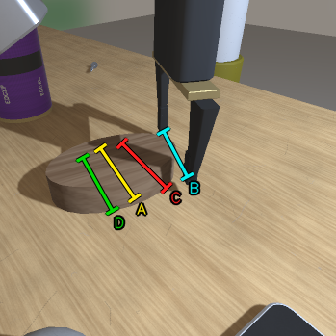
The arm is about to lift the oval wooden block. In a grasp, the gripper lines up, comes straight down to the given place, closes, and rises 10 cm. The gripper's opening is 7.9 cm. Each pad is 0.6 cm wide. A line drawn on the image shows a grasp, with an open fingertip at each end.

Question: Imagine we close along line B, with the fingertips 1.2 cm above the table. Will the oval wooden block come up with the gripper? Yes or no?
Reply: No
